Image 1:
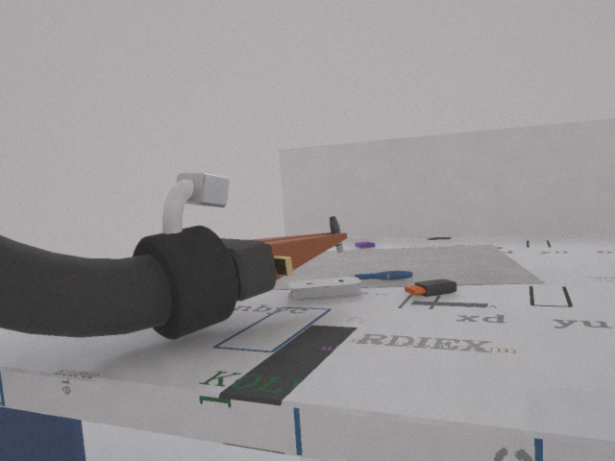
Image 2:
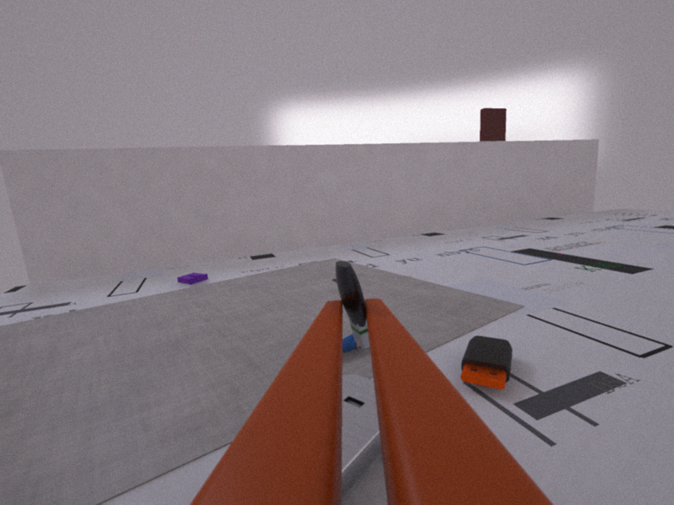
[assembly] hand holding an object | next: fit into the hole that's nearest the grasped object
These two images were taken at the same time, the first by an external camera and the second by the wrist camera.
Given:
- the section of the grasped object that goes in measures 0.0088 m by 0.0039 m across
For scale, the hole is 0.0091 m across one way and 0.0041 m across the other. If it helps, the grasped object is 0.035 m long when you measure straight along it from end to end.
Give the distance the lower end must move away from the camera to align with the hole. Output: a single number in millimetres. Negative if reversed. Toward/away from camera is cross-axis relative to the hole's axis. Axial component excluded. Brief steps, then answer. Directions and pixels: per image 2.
Image 2: lower end at (363, 343), hole at (354, 401)
Image 1: lower end at (340, 252), hole at (340, 281)
Let g be the gap along the axis, d the offset away from image 2's camera, and s the offset to the right in image 2
s ≈ 5.2 mm
In image 2 it looks 21.7 mm out along the axis: 0.82 g + 0.57 d - 0.01 s = 21.7
In image 1 it looks 1.3 mm across the axis (right is positive): 0.69 d + 0.73 s = 1.3
Solving: g = 29.0 mm, d = -3.6 mm
=> 3.6
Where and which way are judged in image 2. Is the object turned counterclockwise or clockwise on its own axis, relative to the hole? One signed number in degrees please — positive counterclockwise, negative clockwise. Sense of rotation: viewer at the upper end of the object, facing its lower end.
-28
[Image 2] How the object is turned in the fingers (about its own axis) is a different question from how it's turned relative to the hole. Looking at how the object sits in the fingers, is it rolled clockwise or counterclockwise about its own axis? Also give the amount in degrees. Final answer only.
counterclockwise, 25°
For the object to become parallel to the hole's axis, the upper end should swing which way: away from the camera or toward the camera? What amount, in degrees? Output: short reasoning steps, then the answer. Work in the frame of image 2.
Lower end at (363, 343)
30 mm back along its center line: (346, 275)
If it were straight, that would be at (359, 272)
The difference has a component of 1.2 px toward the camera
At about 0.66 px/mm, that's 1.2 / 0.66 = 1.8 mm
Its upper end leans asin(1.8 / 30) = 3° that way, so its lower end points away from the camera
=> away, 3°
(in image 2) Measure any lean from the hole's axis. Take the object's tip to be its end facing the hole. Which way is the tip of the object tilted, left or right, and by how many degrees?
Right, 10 degrees
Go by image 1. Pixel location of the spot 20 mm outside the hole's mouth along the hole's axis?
(339, 260)
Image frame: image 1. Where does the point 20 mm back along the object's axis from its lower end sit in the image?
(335, 231)
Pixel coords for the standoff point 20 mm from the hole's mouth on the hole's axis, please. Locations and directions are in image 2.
(351, 359)
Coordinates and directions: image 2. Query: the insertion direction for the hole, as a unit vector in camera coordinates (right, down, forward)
[0.06, 0.98, 0.19]
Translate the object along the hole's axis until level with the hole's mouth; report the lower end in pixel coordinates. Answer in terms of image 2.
(366, 406)
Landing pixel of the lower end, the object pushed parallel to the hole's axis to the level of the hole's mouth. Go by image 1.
(342, 282)
